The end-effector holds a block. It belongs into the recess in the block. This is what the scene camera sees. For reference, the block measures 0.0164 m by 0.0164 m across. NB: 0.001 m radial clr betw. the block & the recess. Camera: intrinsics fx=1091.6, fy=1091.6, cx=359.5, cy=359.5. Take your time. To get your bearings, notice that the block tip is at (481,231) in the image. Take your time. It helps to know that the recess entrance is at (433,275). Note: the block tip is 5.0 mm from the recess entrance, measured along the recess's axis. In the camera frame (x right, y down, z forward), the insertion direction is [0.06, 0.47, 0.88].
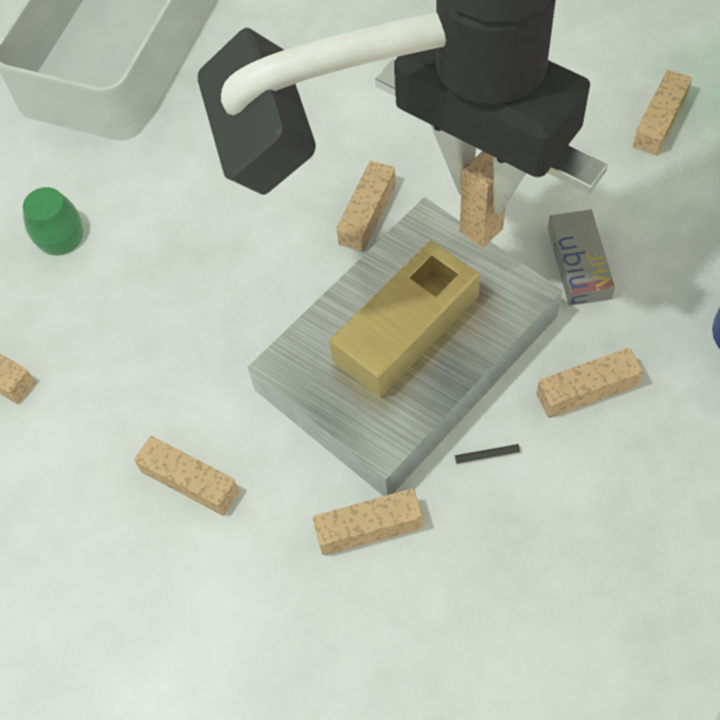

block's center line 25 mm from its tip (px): (483,202)
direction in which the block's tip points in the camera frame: [0.06, 0.47, 0.88]
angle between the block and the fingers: 0°
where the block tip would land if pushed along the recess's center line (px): (481,236)

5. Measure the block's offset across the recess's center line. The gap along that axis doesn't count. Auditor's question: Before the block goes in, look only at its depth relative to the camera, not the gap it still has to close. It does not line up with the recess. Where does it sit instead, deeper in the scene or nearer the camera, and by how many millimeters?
Deeper in the scene, 25.3 mm

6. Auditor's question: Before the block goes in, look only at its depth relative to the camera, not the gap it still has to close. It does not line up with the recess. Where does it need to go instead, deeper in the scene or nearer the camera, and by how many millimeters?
Nearer the camera, 25.3 mm

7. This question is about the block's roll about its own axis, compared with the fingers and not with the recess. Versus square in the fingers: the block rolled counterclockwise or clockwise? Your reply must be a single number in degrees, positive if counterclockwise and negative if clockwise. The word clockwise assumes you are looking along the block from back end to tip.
-8
